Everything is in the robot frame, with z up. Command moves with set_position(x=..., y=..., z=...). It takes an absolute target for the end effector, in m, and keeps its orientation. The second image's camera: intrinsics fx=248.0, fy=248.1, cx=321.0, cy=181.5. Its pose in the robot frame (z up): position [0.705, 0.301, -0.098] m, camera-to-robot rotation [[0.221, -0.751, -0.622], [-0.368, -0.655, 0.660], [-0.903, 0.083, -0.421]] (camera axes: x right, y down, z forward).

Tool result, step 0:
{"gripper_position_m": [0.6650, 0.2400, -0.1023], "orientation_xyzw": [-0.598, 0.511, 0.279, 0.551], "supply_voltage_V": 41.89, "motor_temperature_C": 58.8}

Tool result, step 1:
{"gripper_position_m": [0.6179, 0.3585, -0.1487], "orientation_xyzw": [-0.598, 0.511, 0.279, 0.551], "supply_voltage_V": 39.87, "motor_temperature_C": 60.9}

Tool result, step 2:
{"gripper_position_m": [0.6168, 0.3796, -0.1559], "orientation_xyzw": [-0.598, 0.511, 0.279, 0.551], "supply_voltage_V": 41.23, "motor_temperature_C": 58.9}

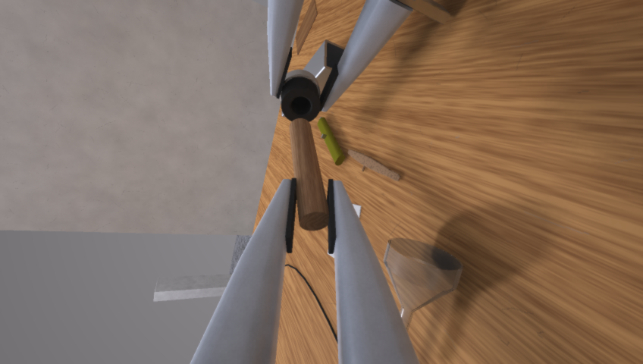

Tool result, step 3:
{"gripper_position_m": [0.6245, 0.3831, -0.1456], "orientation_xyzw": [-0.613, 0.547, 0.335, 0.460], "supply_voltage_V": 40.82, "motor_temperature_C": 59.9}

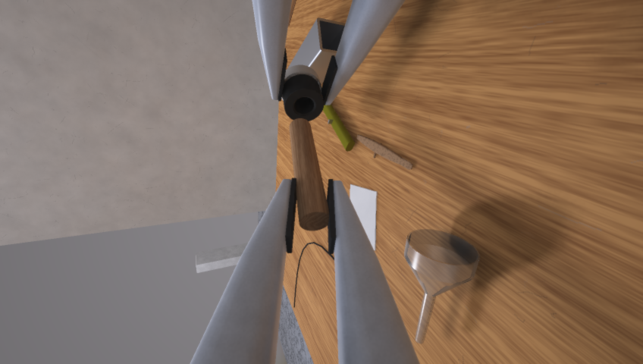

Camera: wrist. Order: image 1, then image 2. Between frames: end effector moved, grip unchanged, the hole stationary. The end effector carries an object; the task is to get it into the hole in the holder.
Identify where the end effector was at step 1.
[0.6179, 0.3585, -0.1487]
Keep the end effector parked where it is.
set_position(x=0.6245, y=0.3831, z=-0.1456)
